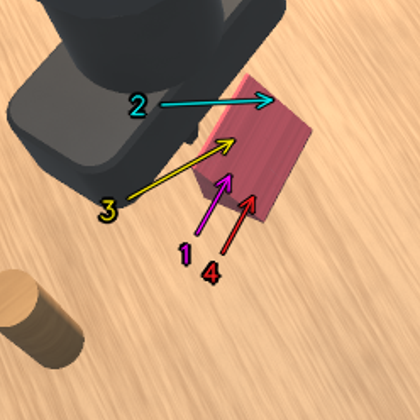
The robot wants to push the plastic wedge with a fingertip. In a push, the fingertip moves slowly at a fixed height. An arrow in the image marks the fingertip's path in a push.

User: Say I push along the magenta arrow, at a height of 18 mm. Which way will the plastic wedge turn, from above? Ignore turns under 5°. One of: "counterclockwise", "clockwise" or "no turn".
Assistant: no turn
